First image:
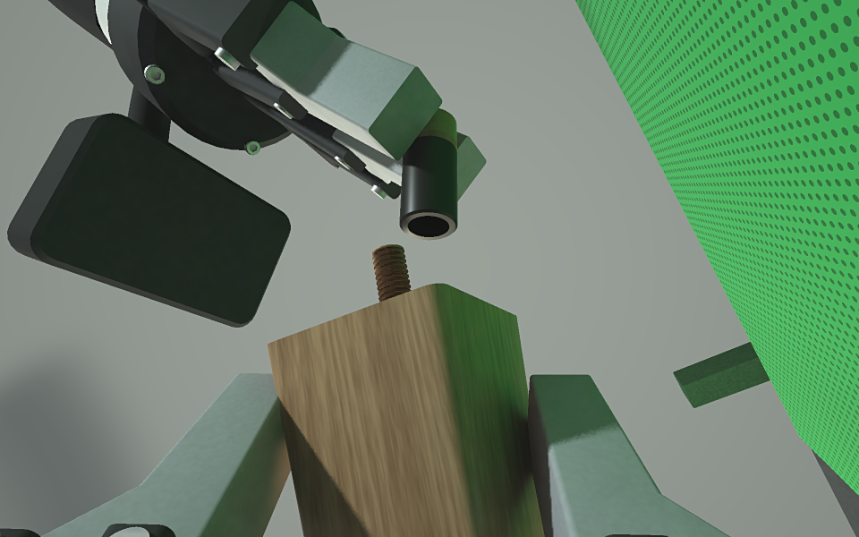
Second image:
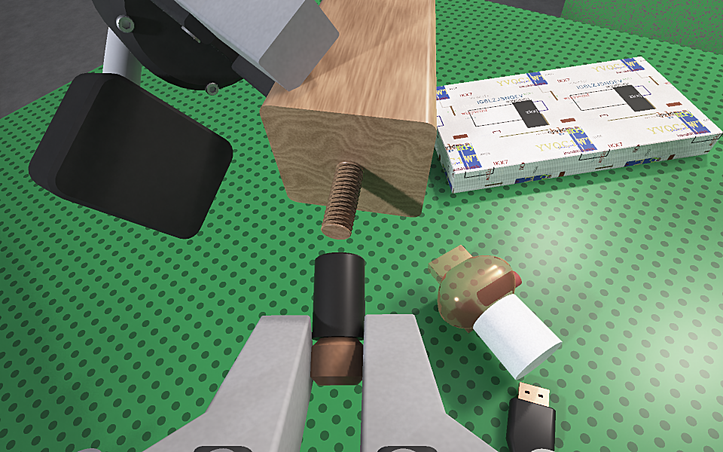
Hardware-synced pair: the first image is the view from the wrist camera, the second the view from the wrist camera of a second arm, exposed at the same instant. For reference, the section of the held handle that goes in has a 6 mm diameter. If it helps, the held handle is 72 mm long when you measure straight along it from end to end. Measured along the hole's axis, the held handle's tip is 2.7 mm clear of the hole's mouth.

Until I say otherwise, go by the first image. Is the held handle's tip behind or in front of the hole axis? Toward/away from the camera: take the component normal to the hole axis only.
Behind
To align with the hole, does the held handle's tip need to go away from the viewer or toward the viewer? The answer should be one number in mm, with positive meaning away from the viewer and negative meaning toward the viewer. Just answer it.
-4
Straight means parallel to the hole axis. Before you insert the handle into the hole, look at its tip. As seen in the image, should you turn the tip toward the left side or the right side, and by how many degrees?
The right side, 12 degrees
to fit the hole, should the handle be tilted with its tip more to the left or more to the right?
right
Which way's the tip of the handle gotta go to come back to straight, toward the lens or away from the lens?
Away
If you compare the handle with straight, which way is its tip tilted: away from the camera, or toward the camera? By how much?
Toward the camera, 4 degrees
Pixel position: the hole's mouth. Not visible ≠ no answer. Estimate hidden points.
[428, 226]
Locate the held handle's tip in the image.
[387, 250]
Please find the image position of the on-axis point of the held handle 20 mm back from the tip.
[406, 361]
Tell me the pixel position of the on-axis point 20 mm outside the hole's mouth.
[426, 337]
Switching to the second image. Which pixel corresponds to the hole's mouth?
[339, 259]
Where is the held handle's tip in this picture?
[335, 232]
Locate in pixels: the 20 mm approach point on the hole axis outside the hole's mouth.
[341, 172]
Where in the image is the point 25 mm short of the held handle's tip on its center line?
[358, 131]
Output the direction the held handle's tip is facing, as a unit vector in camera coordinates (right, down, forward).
[-0.17, 0.87, -0.47]
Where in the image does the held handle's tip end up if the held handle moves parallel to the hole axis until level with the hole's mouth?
[335, 246]
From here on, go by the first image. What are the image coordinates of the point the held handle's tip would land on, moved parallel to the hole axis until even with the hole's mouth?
[388, 237]
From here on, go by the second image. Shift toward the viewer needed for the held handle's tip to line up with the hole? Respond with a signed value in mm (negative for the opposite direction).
-8
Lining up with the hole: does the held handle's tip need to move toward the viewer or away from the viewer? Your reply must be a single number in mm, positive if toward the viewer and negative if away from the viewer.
-8
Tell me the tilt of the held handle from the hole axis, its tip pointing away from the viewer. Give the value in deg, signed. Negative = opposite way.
-7
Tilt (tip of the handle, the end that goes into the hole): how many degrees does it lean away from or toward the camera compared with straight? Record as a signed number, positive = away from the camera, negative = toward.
-7°
